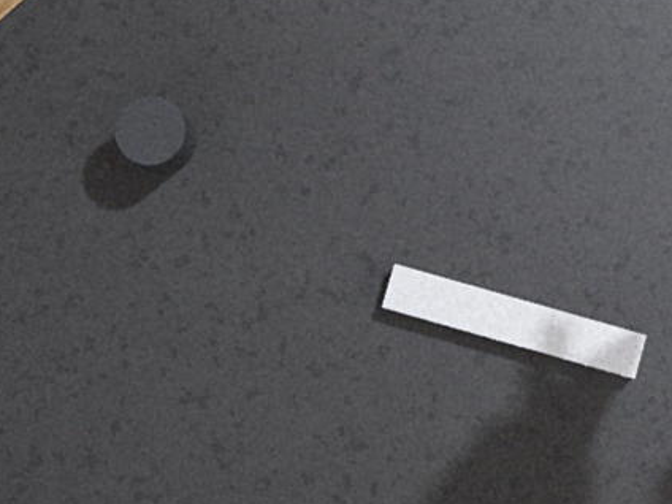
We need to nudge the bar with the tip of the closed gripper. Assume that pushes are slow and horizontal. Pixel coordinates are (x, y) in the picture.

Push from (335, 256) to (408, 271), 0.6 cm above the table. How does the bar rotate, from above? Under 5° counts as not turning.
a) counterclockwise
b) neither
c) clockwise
b
